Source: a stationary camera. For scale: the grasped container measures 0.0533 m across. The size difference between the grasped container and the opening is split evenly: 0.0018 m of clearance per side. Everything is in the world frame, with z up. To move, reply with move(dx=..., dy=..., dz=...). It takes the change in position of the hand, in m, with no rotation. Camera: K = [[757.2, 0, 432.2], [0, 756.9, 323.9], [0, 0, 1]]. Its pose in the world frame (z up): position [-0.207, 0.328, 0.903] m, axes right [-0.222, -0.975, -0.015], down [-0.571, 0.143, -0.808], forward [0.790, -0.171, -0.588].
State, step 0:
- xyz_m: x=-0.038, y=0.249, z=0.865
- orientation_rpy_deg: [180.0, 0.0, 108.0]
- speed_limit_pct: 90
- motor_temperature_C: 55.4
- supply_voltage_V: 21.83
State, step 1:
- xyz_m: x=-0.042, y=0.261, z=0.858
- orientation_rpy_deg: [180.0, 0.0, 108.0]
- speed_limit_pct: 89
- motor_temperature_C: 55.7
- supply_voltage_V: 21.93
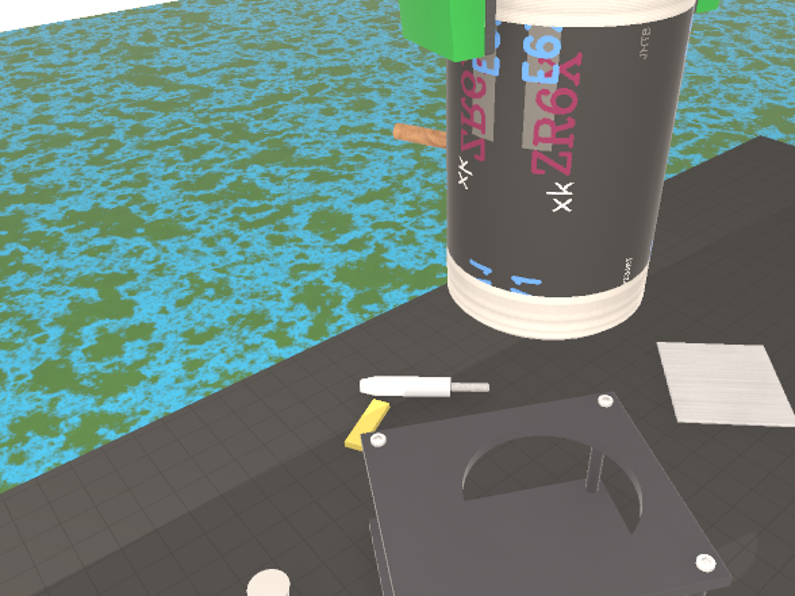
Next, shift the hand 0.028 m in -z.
move(dx=0.000, dy=0.000, dz=-0.028)
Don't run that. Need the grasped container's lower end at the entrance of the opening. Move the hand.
move(dx=-0.012, dy=-0.004, dz=-0.070)
